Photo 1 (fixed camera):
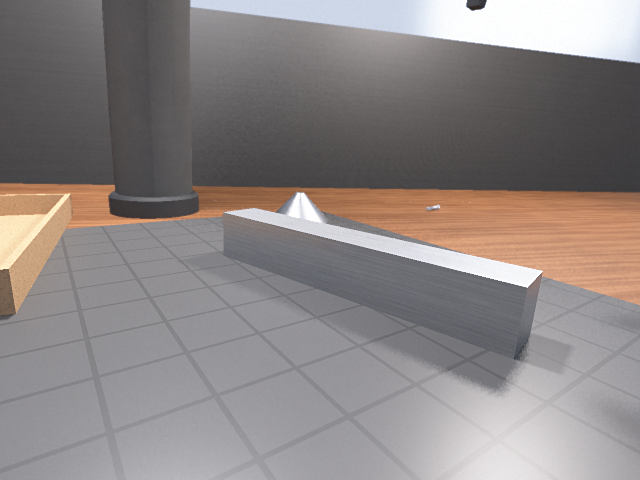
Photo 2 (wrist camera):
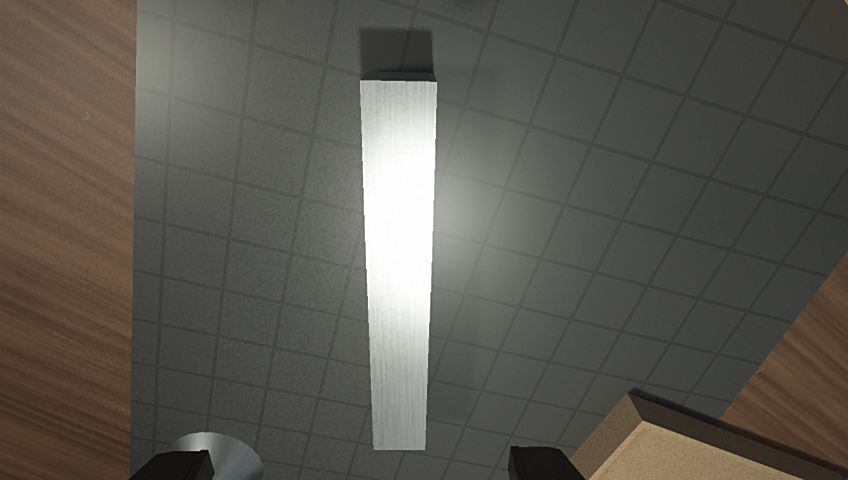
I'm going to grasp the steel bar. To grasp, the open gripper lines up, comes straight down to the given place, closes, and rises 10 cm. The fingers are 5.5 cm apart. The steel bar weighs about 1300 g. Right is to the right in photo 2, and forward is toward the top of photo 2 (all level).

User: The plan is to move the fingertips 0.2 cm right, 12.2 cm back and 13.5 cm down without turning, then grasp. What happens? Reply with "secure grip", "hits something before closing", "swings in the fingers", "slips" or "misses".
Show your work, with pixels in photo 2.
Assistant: Open fingertips: (354, 402) and (451, 401)
Their height above the table: 1.4 cm
Way in: clear.
The fingers overlap it by 1.7 cm from their tips.
Width at the pads: 2.7 cm
Once gripped, the pads press on it head-on.
Weight: about 1300 g
Center of mass: (399, 284), 7.8 cm horizontally from the middle of where it's gripped
That's more twist than the pads can resist.
Answer: swings in the fingers
